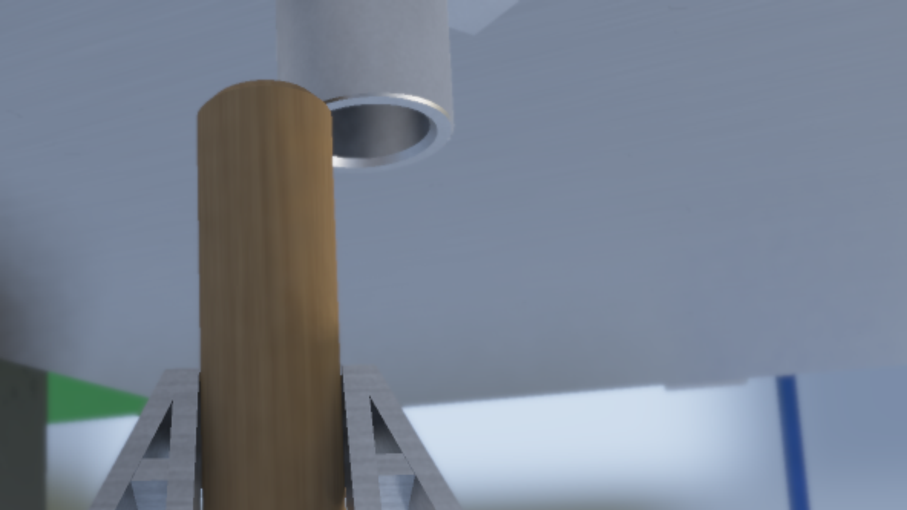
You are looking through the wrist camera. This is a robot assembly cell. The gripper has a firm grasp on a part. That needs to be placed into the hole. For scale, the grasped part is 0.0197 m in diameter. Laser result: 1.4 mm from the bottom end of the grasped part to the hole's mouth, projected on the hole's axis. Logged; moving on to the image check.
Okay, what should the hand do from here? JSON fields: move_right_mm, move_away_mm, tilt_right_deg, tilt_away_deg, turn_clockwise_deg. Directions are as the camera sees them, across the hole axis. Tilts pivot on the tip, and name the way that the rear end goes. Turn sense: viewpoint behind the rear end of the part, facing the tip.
{"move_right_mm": 15.6, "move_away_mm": 14.9, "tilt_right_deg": 0, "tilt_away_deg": 0, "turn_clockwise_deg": 0}
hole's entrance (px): x=365, y=138
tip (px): x=263, y=106
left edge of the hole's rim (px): x=301, y=141
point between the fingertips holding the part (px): x=271, y=388
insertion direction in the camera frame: [-0.02, -0.99, 0.15]
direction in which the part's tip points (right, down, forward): [-0.03, -0.99, 0.15]
